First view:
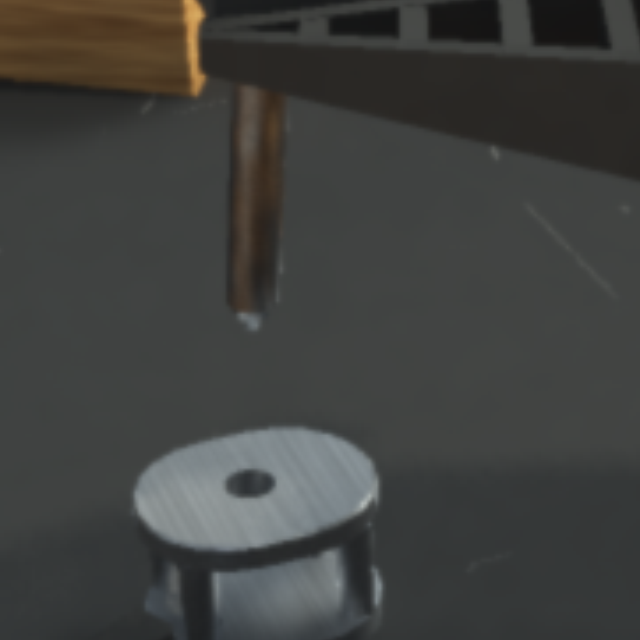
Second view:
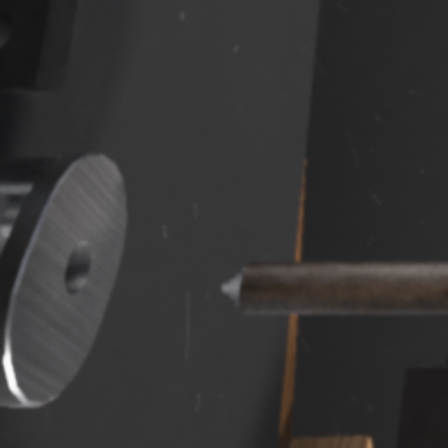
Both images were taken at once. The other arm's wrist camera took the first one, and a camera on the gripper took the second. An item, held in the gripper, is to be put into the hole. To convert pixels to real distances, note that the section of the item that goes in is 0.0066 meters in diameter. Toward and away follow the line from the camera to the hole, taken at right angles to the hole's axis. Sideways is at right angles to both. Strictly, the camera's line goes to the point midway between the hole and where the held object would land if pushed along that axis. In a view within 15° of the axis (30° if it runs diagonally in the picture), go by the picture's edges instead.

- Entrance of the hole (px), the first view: (249, 483)
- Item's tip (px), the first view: (251, 325)
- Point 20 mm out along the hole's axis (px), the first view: (238, 347)
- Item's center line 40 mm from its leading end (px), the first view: (262, 27)
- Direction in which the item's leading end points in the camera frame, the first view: [-0.09, 0.71, 0.70]
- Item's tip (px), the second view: (224, 287)
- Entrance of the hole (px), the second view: (78, 267)
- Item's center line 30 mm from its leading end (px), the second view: (424, 286)
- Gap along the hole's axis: 21.3 mm
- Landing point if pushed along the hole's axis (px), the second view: (77, 292)
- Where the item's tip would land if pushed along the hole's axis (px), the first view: (262, 470)
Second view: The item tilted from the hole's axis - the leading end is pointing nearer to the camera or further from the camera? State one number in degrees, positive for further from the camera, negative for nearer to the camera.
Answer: 9
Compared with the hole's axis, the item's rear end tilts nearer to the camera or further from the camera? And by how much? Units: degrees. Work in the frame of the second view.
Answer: Nearer, 9°
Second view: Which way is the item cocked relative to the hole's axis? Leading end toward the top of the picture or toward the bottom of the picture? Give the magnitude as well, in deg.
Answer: Up, 1°
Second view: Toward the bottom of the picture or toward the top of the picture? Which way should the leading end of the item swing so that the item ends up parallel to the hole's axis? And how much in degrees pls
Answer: Down, 1°
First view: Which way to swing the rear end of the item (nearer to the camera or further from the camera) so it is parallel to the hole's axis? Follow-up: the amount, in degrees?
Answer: Further, 6°
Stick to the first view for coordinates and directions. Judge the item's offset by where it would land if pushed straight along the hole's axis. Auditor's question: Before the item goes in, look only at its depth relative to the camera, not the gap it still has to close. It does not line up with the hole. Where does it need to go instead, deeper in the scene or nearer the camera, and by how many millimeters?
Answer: Nearer the camera, 2.9 mm
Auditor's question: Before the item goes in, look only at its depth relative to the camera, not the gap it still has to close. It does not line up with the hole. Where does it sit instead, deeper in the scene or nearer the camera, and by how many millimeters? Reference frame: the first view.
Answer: Deeper in the scene, 2.9 mm
